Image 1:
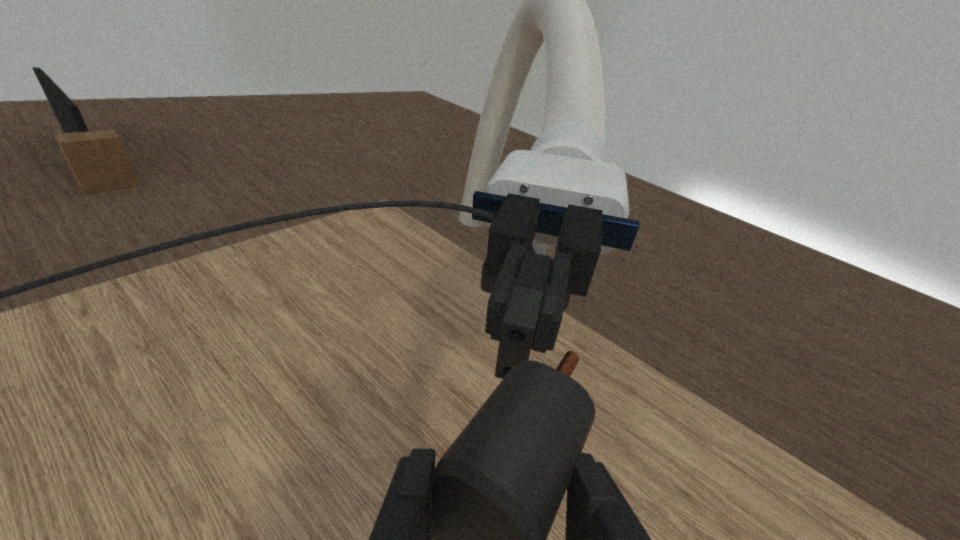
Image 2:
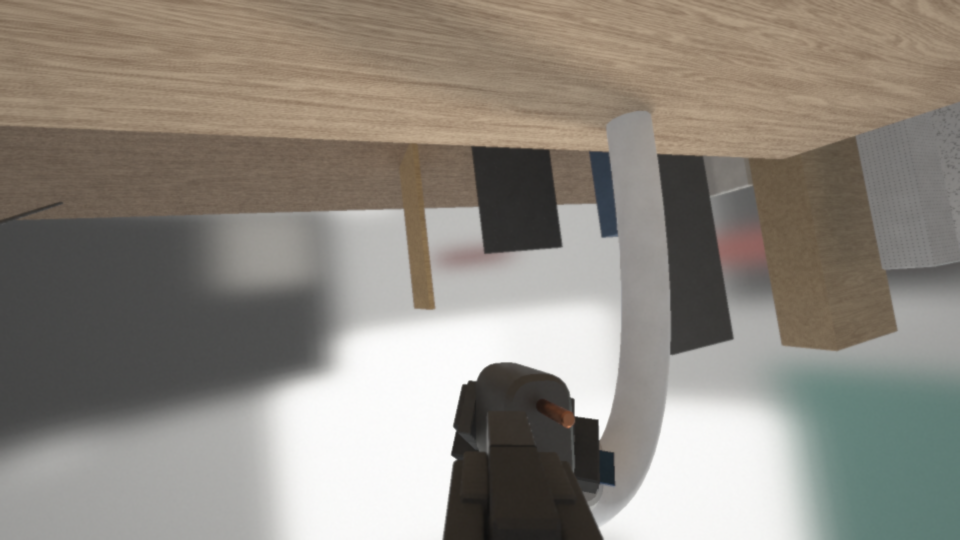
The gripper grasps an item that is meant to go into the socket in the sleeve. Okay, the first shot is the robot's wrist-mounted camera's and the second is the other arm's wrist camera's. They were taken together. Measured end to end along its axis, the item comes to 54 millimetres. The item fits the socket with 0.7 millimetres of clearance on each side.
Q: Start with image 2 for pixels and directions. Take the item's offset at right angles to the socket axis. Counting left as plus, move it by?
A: 17 mm
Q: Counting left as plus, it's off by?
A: -17 mm
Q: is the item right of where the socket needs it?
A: yes
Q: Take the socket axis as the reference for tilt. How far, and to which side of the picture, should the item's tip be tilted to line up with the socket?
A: 18° to the left
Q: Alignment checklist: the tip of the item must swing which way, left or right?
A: left
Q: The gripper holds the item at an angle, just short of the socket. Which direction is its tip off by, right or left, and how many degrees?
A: Right, 18 degrees
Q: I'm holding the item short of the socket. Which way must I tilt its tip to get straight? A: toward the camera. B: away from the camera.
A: B
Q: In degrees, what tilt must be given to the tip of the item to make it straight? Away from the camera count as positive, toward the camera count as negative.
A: +3°
